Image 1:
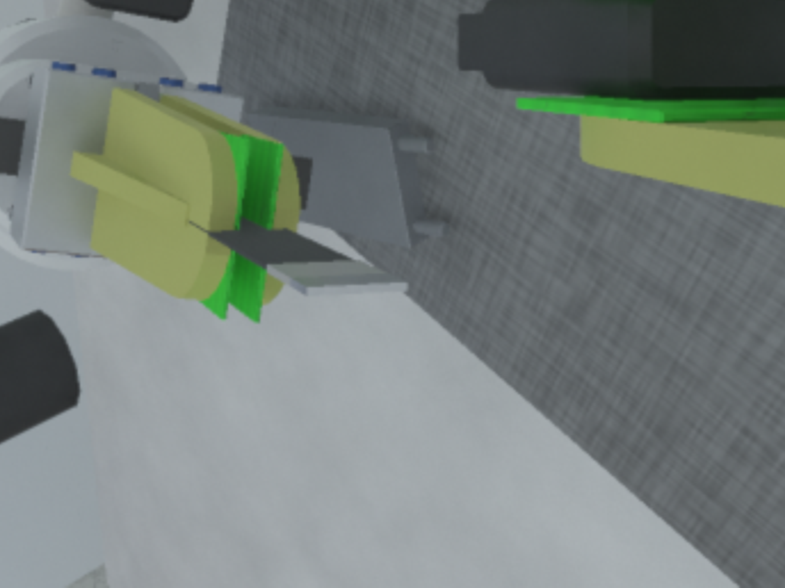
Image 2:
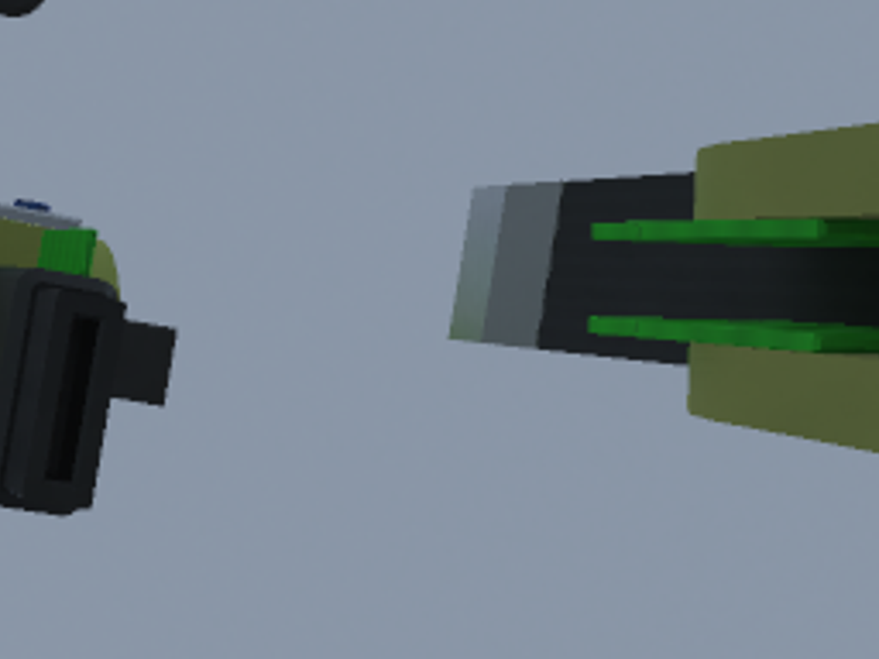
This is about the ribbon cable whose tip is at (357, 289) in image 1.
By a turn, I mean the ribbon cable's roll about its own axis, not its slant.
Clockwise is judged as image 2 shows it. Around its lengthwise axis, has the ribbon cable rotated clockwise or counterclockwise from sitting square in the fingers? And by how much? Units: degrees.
8.0 degrees clockwise
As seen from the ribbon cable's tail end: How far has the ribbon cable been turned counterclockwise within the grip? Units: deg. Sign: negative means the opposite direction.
-8.0
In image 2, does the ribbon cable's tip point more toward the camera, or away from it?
away
